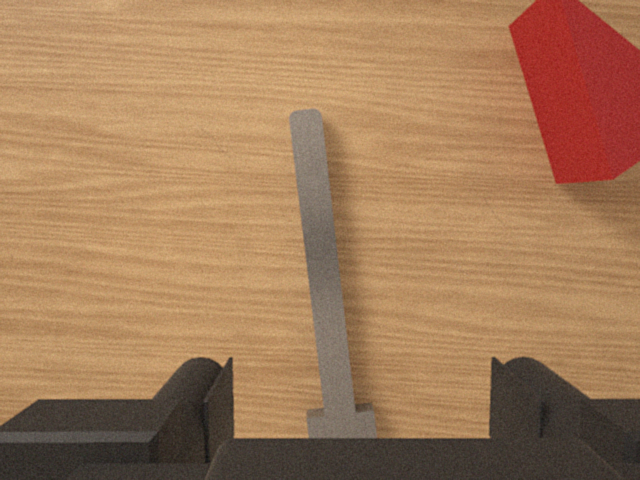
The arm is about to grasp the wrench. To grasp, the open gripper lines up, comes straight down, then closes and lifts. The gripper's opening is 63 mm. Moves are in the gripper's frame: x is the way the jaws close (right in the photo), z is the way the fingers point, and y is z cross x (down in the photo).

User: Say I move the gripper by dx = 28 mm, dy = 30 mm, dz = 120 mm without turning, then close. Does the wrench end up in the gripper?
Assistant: No.

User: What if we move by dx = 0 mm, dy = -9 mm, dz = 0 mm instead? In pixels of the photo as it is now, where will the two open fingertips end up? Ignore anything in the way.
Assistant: [233, 362] and [490, 362]

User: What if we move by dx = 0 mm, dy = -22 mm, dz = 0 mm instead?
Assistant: [232, 307] and [492, 307]

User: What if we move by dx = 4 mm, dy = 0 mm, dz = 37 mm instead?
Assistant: [266, 346] and [456, 345]
